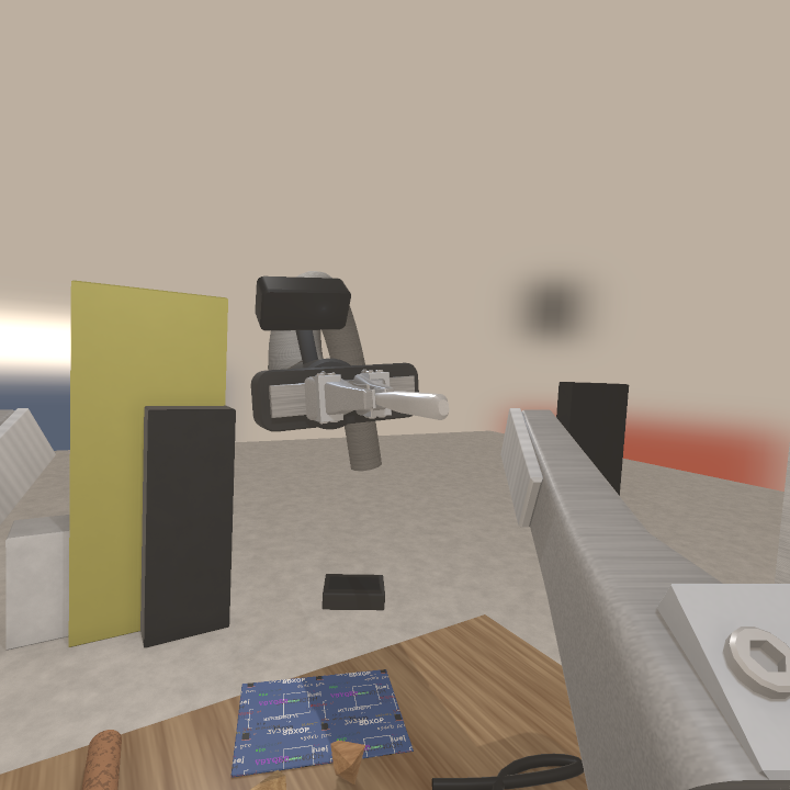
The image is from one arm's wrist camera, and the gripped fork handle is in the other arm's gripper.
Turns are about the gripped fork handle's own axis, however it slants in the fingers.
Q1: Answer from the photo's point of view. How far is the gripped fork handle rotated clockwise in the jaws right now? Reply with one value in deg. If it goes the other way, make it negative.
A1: -5
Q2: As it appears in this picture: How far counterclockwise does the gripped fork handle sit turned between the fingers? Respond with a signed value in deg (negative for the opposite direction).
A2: 5
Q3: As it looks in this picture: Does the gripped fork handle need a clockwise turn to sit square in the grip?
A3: yes
